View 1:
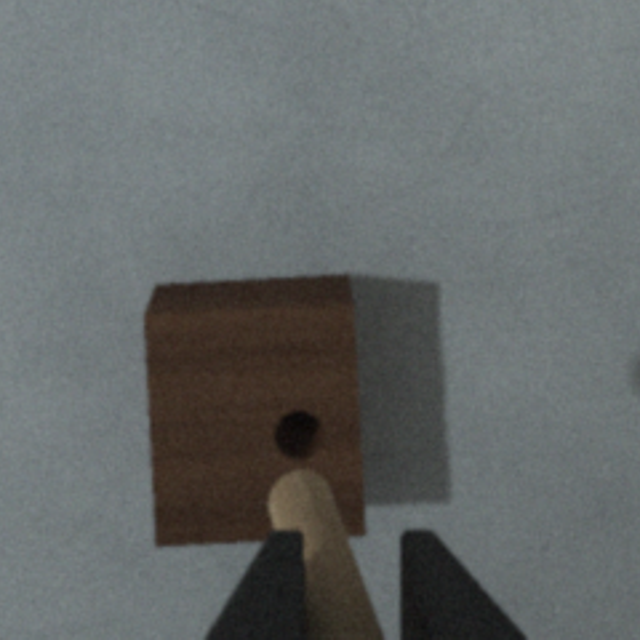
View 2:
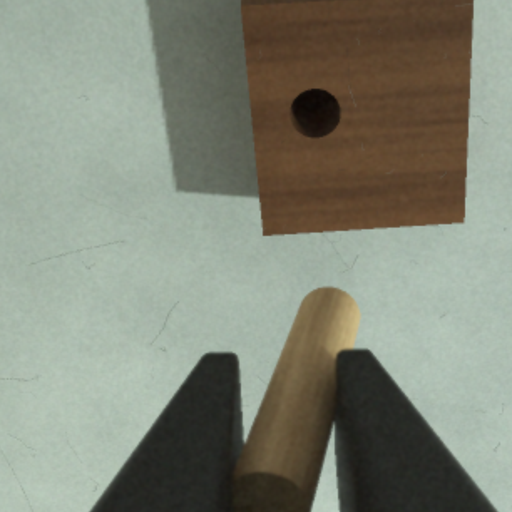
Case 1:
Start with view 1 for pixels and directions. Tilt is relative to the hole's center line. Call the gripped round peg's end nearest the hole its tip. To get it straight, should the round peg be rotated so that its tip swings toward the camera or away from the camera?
Away from the camera
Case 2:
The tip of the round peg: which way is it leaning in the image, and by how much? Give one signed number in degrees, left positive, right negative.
11°
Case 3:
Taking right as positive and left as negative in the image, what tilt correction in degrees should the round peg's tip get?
11°
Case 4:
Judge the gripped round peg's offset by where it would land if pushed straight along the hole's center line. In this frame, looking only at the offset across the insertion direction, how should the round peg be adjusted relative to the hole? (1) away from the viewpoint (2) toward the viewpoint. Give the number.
1
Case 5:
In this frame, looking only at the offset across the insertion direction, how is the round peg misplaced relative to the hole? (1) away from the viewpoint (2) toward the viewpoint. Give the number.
2
